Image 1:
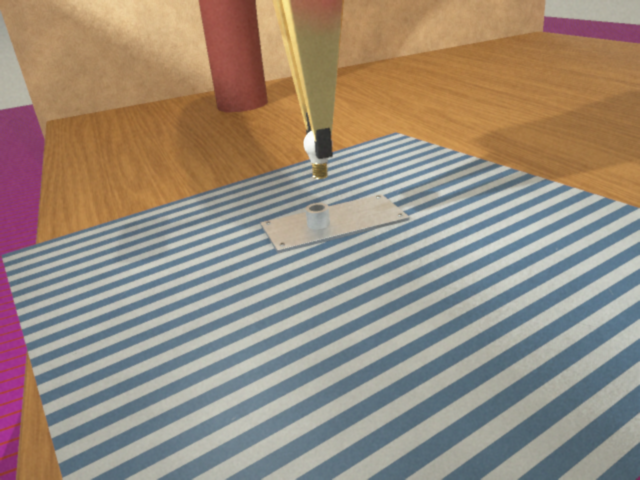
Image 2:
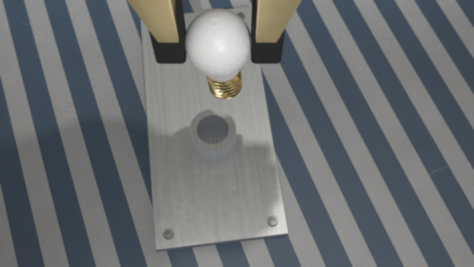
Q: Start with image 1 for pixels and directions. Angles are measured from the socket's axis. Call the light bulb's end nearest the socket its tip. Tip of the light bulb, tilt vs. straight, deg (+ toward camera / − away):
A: 5°
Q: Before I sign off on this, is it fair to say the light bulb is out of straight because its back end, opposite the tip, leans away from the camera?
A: Yes
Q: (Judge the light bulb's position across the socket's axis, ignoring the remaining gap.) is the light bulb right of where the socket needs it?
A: yes
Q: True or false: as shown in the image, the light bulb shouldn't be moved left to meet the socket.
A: False
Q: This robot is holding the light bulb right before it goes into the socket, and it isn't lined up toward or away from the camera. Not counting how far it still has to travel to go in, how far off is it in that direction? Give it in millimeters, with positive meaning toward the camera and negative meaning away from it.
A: +4.9 mm
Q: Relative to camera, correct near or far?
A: Far
